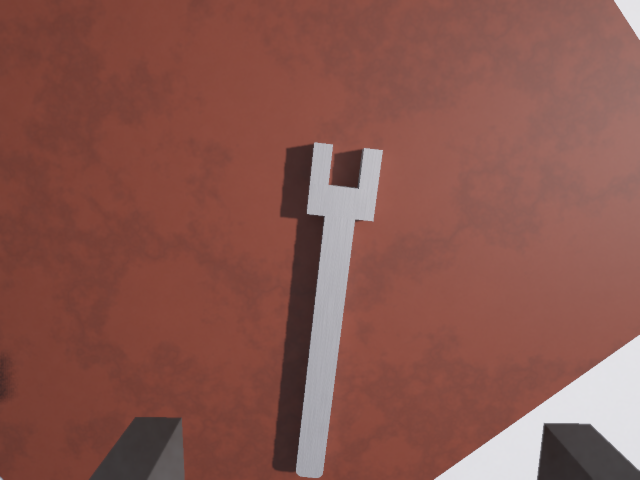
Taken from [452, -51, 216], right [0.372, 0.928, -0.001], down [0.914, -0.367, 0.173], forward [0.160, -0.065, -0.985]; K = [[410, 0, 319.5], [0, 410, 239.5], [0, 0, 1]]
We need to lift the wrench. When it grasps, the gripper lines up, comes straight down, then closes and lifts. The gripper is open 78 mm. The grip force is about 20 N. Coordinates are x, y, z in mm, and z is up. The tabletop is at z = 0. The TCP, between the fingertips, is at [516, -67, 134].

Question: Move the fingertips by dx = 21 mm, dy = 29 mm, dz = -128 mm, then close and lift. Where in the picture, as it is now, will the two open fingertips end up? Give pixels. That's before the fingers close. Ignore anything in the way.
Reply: [329, 308] and [475, 310]

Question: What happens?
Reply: A finger hits the wrench on the way in.

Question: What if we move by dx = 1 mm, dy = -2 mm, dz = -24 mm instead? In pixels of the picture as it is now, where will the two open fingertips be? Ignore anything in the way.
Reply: [209, 406] and [485, 410]
